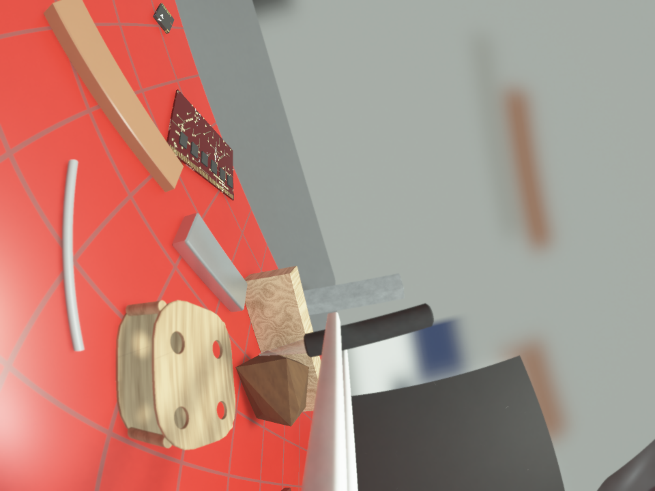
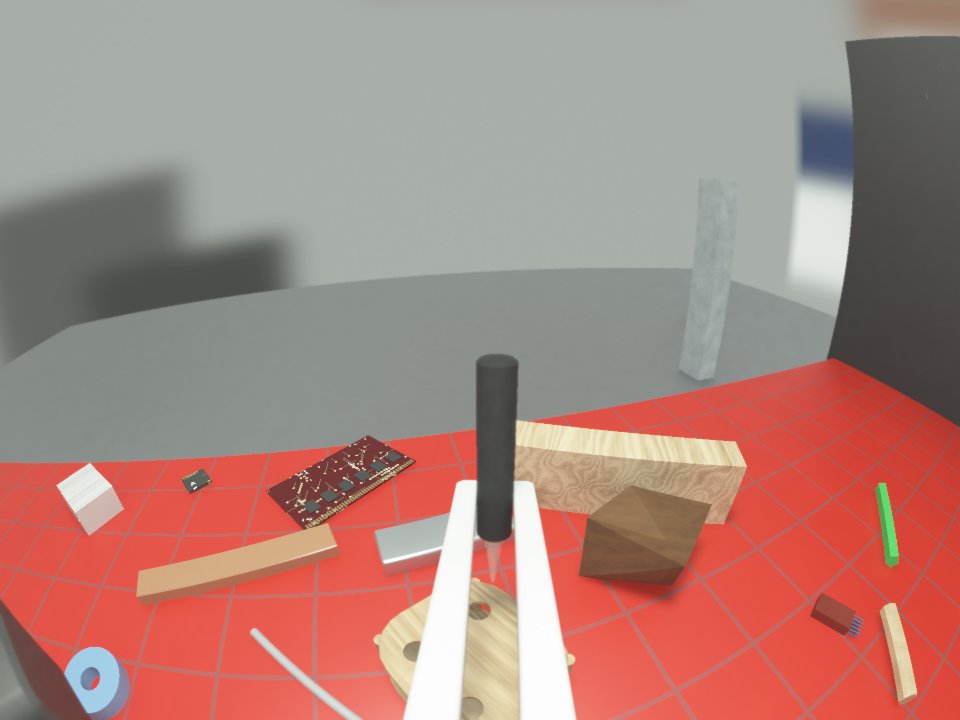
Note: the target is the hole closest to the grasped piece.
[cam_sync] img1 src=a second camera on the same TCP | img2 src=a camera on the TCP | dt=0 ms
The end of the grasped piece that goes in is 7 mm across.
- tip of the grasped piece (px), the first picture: [259, 354]
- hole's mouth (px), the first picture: [217, 349]
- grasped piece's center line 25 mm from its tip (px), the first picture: [310, 345]
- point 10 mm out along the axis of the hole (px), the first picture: [234, 348]
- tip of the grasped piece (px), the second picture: [493, 580]
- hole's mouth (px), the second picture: [478, 610]
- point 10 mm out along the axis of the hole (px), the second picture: [478, 597]
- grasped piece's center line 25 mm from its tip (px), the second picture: [494, 529]
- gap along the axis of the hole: 21 mm
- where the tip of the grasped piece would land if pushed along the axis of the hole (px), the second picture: [492, 610]
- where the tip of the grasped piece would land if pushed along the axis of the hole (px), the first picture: [222, 356]
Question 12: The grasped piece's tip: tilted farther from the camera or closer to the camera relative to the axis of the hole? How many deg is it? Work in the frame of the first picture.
6° closer
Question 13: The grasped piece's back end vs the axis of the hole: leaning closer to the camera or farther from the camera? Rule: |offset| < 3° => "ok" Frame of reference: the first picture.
farther
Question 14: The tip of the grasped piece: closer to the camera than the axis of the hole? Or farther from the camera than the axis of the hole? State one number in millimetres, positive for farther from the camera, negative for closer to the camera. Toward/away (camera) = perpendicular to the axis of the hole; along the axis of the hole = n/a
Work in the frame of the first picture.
+4
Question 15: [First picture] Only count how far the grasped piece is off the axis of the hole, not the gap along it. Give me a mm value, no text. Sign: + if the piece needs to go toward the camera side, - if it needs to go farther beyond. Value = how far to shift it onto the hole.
4
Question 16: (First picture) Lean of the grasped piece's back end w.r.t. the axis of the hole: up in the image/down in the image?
up
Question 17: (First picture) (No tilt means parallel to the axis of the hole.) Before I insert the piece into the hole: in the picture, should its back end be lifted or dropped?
Dropped
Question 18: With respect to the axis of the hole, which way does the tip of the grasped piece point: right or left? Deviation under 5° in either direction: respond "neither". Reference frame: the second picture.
neither
